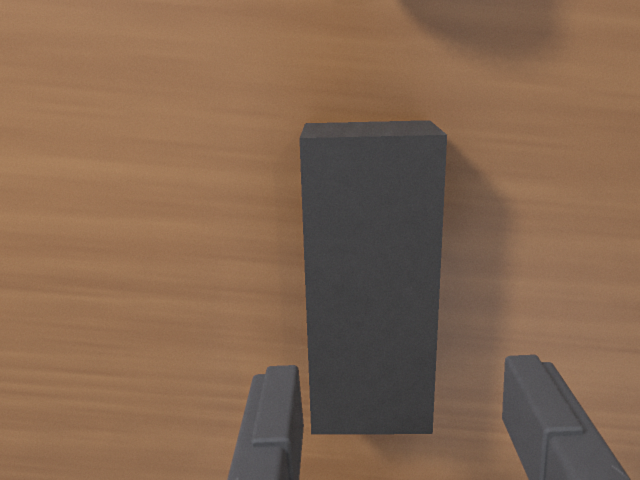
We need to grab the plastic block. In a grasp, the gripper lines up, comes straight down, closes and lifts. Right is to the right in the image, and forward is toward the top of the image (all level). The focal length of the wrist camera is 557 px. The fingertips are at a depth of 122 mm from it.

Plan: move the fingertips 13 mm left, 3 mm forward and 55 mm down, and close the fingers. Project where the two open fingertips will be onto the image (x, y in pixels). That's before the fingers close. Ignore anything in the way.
(269, 282) and (411, 275)

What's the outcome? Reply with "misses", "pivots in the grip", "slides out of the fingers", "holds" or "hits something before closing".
hits something before closing

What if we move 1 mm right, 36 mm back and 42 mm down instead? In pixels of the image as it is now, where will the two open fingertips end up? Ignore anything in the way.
(312, 415) and (454, 409)

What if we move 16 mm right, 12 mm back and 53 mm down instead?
(362, 328) and (503, 322)

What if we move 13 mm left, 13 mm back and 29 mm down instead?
(262, 373) and (421, 366)

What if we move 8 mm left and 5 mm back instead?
(263, 413) and (461, 405)

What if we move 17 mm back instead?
(302, 457) and (494, 450)

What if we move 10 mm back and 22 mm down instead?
(306, 377) and (474, 370)

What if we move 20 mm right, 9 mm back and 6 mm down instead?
(388, 414) and (578, 407)
